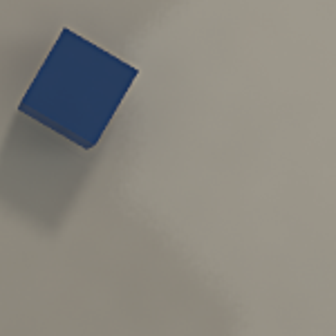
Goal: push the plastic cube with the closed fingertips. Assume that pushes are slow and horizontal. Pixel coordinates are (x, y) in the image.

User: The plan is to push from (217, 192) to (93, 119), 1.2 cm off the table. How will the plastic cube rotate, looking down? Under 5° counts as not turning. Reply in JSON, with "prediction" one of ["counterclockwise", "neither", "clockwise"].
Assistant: {"prediction": "clockwise"}
